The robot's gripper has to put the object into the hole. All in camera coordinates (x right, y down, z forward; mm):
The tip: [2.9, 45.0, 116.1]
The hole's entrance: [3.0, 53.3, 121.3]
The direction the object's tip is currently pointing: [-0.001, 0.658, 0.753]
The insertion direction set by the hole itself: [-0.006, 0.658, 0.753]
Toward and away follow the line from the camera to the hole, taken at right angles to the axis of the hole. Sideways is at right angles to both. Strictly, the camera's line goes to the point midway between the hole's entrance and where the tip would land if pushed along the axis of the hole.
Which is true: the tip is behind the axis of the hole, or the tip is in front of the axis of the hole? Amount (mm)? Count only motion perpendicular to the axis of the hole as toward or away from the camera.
behind, 2.8 mm
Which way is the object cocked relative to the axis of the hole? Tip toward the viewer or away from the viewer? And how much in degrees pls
0°
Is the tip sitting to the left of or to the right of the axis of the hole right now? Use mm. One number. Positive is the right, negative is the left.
-0.3
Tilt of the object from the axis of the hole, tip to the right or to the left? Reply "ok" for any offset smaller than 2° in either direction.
ok
